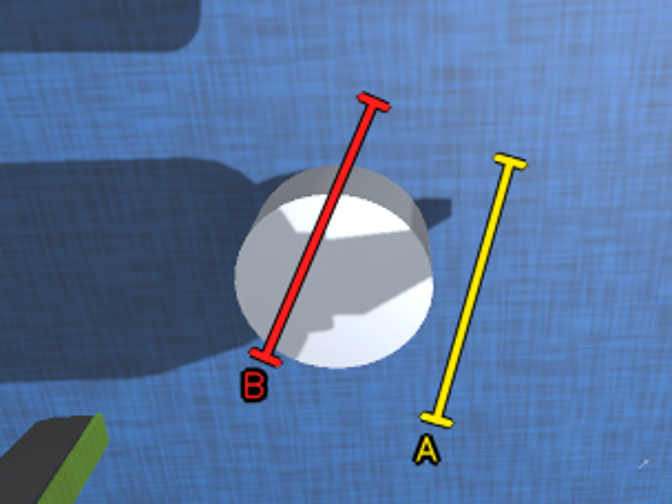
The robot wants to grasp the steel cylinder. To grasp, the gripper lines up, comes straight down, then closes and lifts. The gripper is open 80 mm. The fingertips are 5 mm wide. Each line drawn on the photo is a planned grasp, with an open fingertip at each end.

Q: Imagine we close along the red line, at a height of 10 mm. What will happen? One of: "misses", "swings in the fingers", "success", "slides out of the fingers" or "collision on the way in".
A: success
